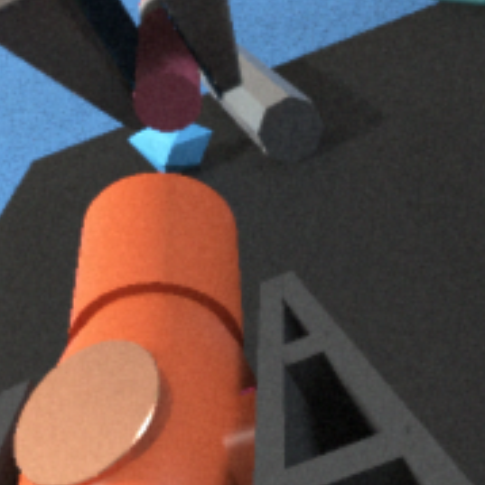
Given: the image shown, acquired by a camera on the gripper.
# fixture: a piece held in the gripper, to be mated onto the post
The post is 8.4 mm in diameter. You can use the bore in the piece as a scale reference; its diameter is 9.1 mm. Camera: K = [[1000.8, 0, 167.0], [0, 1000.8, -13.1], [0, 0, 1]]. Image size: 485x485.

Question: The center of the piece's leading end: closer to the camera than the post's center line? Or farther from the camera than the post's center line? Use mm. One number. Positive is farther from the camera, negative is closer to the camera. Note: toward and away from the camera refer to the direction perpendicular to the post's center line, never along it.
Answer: -2.1
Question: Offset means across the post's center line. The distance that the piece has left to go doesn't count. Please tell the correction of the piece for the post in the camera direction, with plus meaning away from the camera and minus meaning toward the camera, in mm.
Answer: +2.1 mm
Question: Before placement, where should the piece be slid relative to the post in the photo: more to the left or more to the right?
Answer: It should be slid more to the right.
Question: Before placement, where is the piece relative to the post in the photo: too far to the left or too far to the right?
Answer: It's too far to the left.
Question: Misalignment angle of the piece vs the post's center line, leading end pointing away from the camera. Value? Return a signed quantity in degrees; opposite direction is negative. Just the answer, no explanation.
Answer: -6
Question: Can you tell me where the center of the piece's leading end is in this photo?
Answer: (159, 231)
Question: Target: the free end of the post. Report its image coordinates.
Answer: (167, 103)
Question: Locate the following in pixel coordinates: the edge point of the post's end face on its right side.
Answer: (201, 103)
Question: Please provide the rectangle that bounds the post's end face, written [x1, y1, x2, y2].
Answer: [134, 73, 201, 132]
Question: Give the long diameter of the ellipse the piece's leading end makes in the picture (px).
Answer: 152
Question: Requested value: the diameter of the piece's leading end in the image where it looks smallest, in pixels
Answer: 117
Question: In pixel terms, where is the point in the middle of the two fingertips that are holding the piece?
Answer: (167, 370)
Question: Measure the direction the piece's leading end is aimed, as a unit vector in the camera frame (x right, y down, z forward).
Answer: [0.02, -0.47, 0.88]
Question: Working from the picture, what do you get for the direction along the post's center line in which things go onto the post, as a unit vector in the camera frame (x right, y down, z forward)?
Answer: [0.00, -0.37, 0.93]
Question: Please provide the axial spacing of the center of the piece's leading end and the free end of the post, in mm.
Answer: 29.6
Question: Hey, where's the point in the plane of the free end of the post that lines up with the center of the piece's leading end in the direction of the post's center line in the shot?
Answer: (161, 88)
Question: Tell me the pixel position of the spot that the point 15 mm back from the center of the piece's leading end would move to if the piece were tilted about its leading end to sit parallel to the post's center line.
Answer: (158, 340)
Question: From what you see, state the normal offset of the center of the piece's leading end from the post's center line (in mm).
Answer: 2.2
